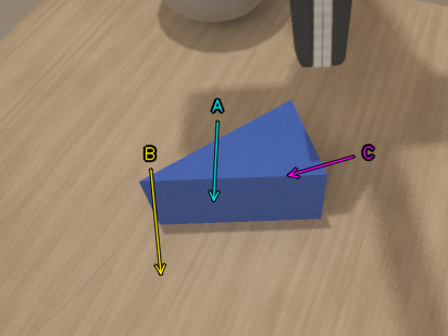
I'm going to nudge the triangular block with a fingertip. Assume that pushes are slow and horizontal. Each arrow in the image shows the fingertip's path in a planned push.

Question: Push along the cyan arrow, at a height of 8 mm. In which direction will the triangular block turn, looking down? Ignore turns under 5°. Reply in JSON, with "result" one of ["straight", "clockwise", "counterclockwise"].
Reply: {"result": "counterclockwise"}
